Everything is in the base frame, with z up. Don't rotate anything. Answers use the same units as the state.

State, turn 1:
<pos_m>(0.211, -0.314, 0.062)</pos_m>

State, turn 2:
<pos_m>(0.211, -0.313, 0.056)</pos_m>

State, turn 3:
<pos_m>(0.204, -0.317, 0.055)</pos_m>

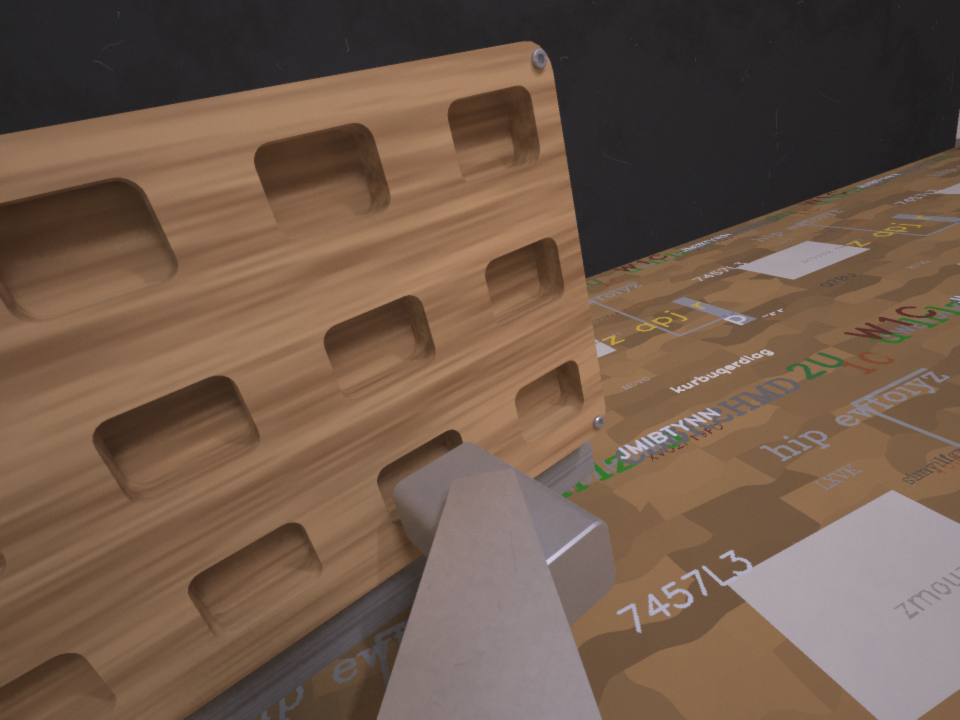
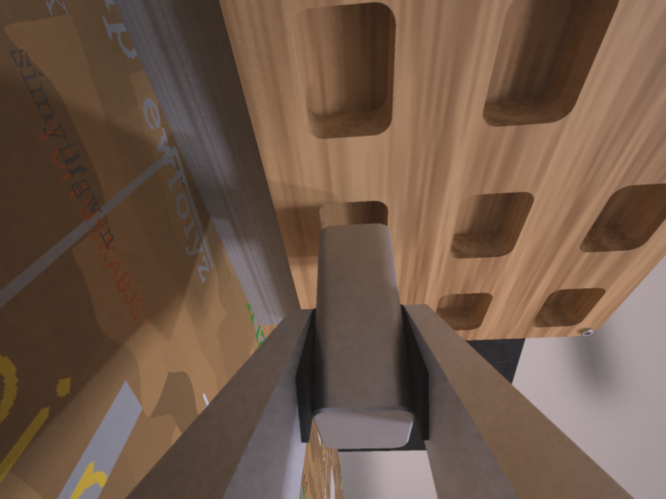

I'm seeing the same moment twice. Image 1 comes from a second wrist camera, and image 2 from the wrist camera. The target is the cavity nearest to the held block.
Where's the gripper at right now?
(0.204, -0.317, 0.055)

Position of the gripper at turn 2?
(0.211, -0.313, 0.056)

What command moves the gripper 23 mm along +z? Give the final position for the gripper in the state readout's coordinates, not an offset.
(0.204, -0.317, 0.078)
